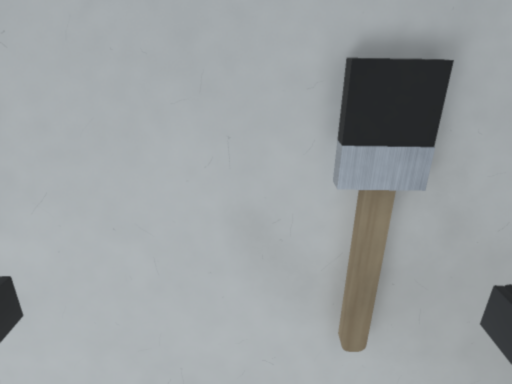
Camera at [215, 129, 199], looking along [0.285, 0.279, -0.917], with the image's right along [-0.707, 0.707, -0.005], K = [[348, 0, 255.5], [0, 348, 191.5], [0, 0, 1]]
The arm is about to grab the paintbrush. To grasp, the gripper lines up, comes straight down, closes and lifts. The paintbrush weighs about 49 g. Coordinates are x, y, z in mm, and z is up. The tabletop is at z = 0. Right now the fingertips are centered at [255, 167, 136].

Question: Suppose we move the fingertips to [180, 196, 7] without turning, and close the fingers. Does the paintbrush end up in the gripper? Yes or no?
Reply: Yes

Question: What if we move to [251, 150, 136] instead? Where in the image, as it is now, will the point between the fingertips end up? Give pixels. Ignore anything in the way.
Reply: [207, 244]

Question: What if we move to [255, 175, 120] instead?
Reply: [274, 276]

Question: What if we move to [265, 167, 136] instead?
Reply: [221, 324]

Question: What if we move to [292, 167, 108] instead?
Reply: [176, 306]
